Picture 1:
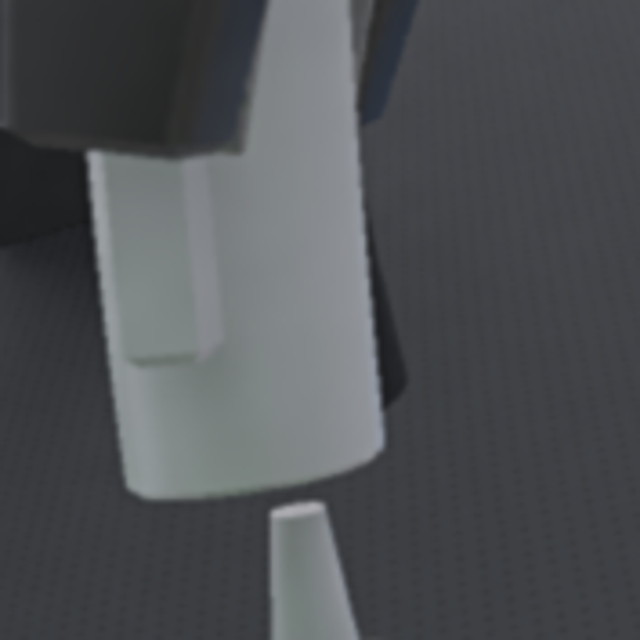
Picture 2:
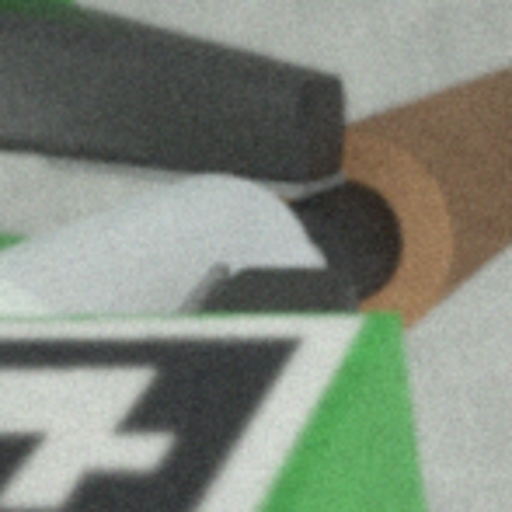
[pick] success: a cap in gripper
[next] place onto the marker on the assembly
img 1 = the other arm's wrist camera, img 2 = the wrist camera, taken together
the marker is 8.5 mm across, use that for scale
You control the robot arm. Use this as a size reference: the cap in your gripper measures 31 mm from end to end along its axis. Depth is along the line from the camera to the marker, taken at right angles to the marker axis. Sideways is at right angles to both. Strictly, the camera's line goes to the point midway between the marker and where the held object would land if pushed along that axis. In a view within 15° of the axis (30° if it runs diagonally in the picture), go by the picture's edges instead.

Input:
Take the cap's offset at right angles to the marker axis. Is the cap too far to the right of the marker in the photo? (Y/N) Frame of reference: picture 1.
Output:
N
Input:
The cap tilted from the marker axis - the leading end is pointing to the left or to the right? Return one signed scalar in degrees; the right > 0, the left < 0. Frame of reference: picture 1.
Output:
0
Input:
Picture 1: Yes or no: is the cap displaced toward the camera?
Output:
Yes
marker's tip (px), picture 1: (297, 510)
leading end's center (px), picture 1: (256, 468)
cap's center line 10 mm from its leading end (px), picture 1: (232, 249)
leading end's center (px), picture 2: (219, 278)
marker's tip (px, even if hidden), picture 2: (255, 293)
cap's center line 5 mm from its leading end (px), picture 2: (188, 295)
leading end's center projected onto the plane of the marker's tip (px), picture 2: (234, 271)
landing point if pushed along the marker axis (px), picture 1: (262, 519)
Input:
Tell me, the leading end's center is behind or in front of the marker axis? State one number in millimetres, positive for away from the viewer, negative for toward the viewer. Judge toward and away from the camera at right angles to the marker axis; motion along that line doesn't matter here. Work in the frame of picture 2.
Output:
0.5
